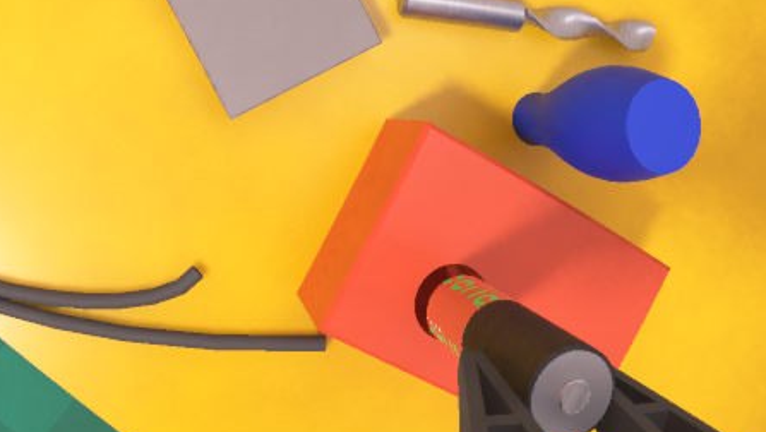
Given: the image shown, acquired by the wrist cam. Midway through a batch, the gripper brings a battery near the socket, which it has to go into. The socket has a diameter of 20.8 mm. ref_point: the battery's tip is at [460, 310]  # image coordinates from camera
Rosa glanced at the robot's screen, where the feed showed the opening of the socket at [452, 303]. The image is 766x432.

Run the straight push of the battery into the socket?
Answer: Yes. It's lined up and straight, so guide it straight in.

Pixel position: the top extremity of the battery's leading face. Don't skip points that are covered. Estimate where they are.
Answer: [462, 275]

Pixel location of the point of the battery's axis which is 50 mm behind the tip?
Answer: [539, 370]

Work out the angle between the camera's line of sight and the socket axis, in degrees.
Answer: 24°

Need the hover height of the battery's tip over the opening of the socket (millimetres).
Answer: 6.7 mm

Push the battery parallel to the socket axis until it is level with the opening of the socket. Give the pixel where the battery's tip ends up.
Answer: [452, 304]

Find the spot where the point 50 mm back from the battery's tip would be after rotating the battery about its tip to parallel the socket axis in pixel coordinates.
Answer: [542, 373]
